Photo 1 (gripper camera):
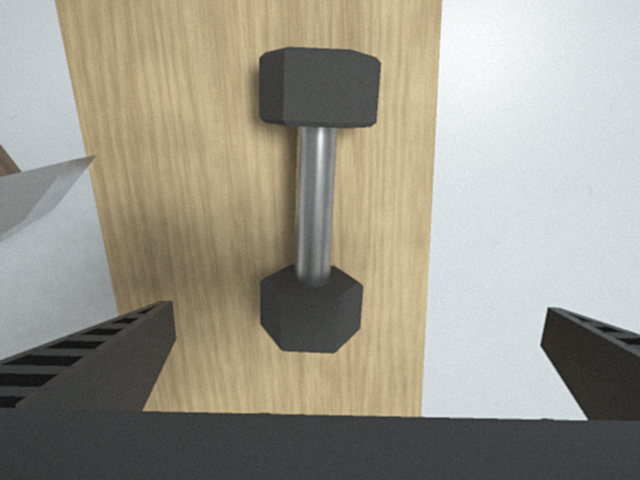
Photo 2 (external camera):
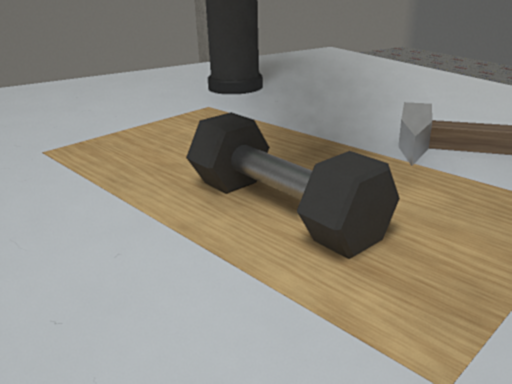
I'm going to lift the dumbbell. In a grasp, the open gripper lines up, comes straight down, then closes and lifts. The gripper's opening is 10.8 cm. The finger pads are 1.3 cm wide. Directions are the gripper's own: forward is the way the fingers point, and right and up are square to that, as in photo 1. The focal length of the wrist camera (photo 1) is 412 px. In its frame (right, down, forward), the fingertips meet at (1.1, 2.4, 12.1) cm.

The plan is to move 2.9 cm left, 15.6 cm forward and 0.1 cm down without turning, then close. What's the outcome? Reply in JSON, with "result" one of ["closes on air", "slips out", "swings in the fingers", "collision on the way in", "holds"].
{"result": "holds"}

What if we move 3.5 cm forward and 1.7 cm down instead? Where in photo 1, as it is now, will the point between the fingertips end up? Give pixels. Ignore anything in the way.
(349, 316)

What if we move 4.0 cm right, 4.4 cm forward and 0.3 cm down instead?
(450, 276)

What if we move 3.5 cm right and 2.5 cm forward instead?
(454, 289)
